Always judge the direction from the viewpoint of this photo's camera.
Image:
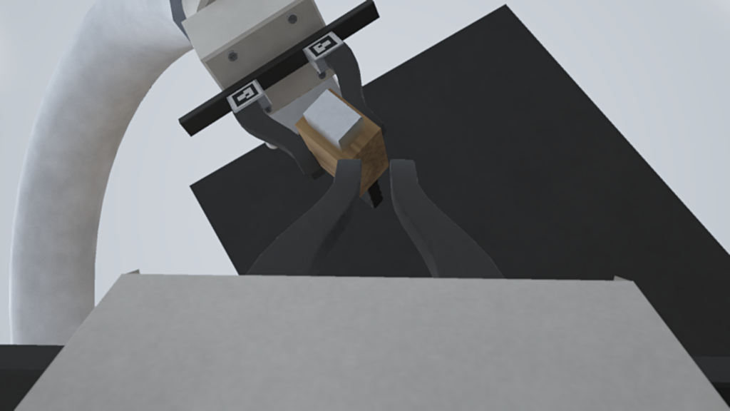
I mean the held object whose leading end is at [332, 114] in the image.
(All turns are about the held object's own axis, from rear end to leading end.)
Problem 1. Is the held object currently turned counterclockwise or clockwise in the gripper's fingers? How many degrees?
Counterclockwise, 15 degrees
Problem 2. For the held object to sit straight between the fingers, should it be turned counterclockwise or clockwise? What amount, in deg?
Clockwise, 15 degrees
